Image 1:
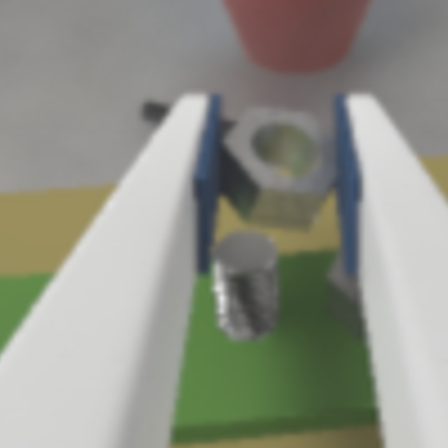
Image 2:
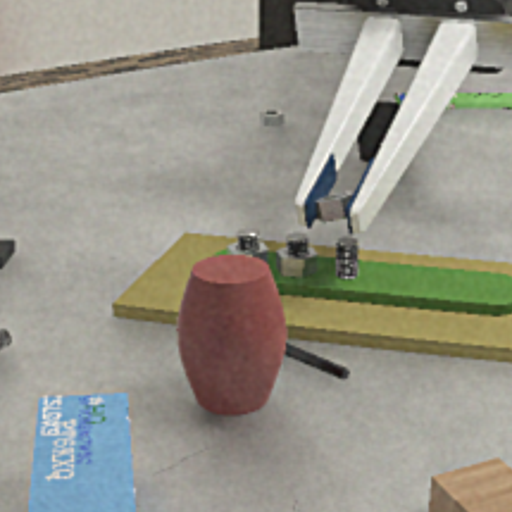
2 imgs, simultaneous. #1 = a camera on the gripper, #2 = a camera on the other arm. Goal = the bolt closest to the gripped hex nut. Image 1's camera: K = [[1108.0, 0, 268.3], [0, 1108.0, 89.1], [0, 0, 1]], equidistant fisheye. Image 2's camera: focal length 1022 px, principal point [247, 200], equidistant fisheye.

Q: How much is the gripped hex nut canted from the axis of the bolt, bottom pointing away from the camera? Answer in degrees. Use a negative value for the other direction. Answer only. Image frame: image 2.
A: -9
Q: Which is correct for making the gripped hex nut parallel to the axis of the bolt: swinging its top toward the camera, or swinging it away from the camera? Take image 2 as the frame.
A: Toward
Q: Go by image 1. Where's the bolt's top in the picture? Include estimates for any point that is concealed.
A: [245, 250]
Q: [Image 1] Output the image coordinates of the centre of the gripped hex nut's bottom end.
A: [270, 189]
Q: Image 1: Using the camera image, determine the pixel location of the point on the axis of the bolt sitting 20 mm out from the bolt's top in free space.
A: [242, 121]
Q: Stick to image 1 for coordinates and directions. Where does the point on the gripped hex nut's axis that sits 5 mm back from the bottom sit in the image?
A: [282, 160]
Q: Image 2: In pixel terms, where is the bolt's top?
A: [347, 240]
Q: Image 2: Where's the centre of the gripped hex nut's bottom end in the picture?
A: [338, 216]
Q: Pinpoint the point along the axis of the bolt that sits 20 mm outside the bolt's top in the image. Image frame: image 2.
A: [349, 184]
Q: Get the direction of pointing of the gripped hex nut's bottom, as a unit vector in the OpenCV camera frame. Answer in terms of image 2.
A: [0.23, 0.96, 0.13]
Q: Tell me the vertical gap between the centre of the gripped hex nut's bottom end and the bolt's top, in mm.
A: 9
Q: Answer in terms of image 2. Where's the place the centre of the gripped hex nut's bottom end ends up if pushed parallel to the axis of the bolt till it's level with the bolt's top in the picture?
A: [337, 240]
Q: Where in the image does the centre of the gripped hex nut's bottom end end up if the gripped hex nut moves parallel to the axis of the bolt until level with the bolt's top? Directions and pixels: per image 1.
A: [270, 241]
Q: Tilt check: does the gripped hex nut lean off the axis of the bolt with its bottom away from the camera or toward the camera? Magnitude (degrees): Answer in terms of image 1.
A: 5 degrees away
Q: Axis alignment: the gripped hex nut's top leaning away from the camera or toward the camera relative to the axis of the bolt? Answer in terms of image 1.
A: Toward
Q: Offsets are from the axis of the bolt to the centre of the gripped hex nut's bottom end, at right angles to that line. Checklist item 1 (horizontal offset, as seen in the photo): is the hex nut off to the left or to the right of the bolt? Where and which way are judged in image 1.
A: Right
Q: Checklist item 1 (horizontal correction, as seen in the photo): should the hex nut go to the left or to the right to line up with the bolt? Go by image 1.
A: Left
